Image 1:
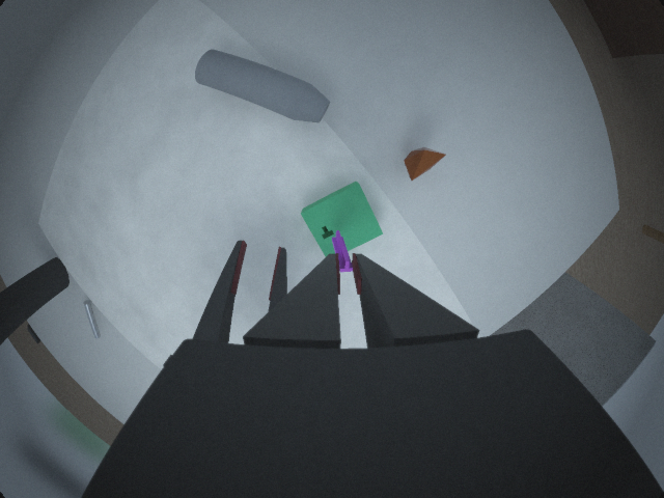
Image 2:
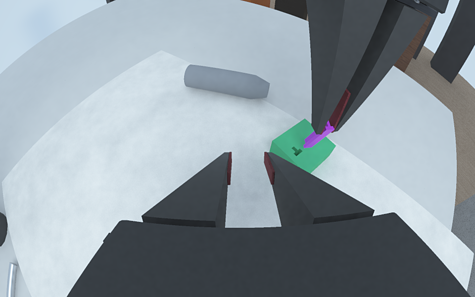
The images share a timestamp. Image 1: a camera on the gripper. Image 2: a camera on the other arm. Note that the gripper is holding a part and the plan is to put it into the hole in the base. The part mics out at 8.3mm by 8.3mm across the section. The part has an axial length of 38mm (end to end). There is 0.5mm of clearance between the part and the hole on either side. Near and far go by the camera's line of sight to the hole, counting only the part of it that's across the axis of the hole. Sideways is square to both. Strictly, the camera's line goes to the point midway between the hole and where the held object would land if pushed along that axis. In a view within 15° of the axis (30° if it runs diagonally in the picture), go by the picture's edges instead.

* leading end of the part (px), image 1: [337, 235]
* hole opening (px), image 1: [326, 231]
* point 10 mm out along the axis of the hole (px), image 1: [326, 235]
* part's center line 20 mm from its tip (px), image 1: [342, 250]
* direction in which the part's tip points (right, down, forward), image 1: [-0.14, -0.57, 0.81]
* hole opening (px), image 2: [296, 150]
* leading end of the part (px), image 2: [306, 143]
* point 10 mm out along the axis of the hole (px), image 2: [298, 144]
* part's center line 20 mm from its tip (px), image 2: [317, 134]
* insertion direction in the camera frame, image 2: [-0.02, 0.56, 0.83]
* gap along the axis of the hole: 9 mm
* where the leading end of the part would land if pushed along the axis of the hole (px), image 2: [303, 149]
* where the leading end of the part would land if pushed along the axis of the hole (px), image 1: [336, 231]

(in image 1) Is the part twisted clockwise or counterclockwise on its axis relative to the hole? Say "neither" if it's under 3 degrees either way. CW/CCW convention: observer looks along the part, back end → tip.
clockwise

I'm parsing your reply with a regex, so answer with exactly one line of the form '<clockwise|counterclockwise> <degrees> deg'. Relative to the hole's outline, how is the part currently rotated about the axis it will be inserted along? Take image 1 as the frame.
clockwise 28 deg

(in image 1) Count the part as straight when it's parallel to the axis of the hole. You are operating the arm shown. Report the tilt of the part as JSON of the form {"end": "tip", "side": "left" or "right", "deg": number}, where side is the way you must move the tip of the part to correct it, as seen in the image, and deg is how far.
{"end": "tip", "side": "right", "deg": 6}

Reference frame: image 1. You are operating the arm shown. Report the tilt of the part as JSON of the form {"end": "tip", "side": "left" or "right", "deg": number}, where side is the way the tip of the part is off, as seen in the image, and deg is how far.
{"end": "tip", "side": "left", "deg": 6}

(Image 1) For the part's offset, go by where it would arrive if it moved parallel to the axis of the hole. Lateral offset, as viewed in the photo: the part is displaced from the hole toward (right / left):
Right

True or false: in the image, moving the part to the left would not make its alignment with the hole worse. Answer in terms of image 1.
True

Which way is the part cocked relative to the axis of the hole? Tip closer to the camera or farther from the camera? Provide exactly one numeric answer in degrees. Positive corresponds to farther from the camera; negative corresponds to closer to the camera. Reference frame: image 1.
-15

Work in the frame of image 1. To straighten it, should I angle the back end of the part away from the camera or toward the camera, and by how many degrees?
Toward the camera, 15 degrees

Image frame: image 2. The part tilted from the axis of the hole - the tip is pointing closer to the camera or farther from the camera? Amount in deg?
6 degrees farther

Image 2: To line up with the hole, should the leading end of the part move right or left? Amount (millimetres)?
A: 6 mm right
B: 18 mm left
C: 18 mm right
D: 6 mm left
D
